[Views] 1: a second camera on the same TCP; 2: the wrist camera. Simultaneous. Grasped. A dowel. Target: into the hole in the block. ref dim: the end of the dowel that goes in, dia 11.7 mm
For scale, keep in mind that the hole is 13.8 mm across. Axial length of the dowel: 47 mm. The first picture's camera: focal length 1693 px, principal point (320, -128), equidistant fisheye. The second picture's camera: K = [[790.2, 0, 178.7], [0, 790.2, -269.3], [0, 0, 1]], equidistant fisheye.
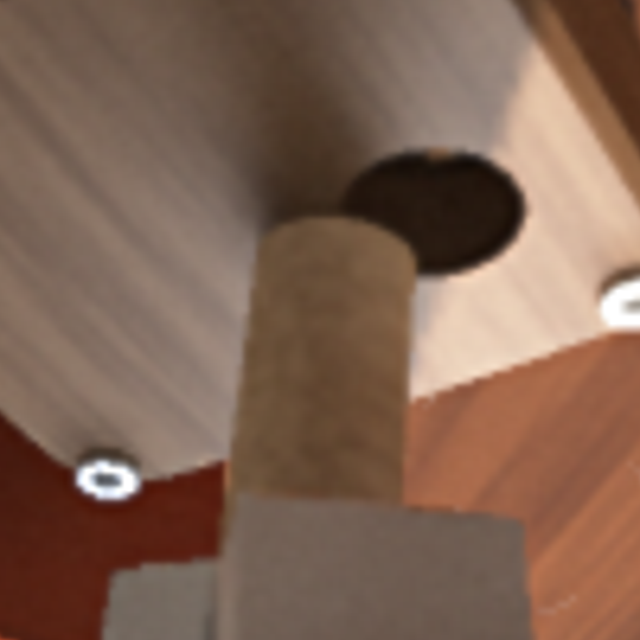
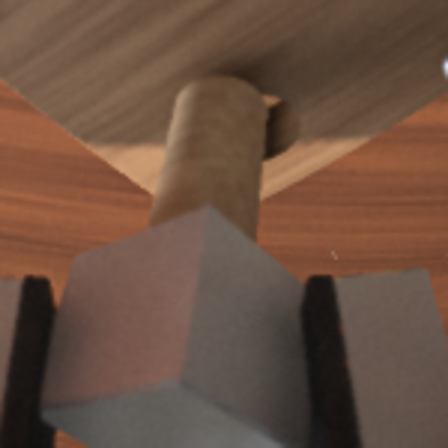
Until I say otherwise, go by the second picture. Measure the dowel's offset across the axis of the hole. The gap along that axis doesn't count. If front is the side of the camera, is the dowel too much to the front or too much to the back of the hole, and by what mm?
Too much to the front, 6.7 mm.
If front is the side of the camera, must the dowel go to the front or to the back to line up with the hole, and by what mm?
To the back, 6.7 mm.
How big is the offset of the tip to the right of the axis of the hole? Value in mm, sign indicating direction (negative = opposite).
-3.7
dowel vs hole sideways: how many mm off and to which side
3.7 mm, left
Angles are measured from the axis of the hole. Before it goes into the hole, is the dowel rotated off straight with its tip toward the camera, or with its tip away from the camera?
It's rotated with its tip away from the camera.
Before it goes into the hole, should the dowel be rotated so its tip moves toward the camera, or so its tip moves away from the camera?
It should be rotated so its tip moves toward the camera.
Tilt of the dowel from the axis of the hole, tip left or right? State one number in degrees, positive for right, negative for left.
8
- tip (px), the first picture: (335, 264)
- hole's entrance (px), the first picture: (432, 215)
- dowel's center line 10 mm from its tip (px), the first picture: (324, 382)
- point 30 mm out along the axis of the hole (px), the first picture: (451, 570)
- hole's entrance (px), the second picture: (251, 130)
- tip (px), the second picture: (221, 109)
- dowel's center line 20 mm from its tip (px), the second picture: (203, 225)
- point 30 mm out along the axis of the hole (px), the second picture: (271, 316)
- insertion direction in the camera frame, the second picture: [0.00, -0.30, 0.96]
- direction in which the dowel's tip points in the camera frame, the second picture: [0.14, -0.25, 0.96]
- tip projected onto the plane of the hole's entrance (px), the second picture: (220, 99)
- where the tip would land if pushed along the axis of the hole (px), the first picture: (335, 244)
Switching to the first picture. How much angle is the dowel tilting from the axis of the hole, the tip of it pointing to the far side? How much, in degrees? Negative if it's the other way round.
-7
